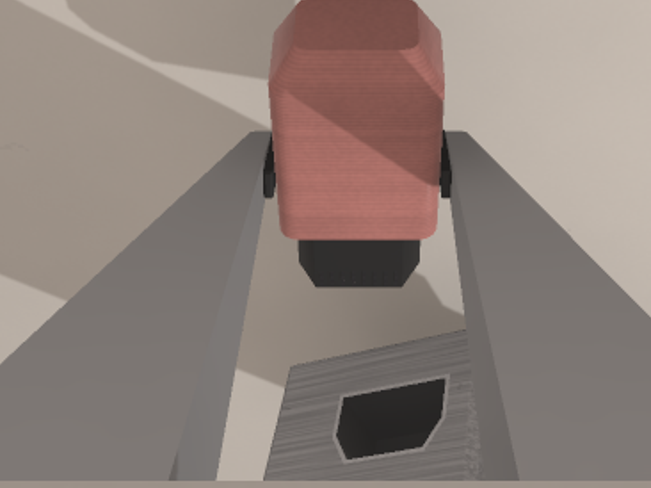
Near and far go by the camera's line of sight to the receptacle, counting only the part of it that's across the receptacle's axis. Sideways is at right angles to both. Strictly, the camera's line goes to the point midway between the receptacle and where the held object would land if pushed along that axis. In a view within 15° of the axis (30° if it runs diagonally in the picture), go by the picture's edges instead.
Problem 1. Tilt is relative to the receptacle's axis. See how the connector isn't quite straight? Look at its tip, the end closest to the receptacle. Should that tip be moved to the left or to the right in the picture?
Right

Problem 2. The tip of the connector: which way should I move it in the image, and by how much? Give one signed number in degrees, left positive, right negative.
-21°

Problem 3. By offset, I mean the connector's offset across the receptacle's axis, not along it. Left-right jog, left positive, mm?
11.1 mm

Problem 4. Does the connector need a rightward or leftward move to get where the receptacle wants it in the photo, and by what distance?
Leftward, 11.1 mm

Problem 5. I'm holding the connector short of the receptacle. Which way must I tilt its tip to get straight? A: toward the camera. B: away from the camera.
A

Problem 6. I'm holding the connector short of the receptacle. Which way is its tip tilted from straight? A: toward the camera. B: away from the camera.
B

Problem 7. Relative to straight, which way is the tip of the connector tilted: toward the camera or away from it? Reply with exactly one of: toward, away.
away

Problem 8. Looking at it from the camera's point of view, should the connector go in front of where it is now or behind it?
front

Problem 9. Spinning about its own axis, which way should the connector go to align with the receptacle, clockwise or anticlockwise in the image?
It should go clockwise.

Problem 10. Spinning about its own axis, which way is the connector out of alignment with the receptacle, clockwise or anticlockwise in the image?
It's out anticlockwise.
